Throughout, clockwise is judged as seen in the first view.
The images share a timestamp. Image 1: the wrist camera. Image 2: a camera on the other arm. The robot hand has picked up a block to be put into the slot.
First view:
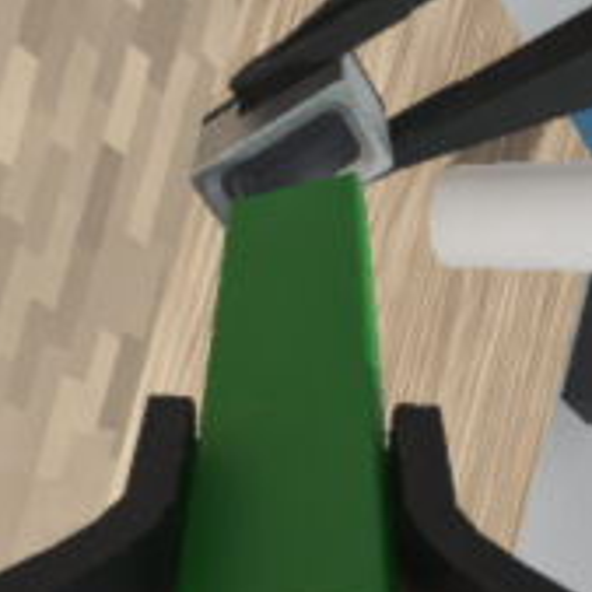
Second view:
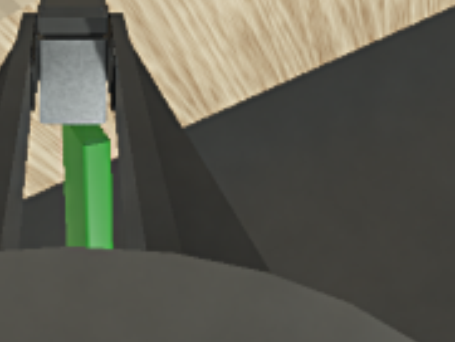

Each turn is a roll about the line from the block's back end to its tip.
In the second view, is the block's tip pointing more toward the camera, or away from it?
toward
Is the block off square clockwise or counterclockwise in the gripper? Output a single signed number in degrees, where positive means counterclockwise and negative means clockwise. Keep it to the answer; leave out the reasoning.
17
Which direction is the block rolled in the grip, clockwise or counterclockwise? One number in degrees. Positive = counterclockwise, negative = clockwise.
17
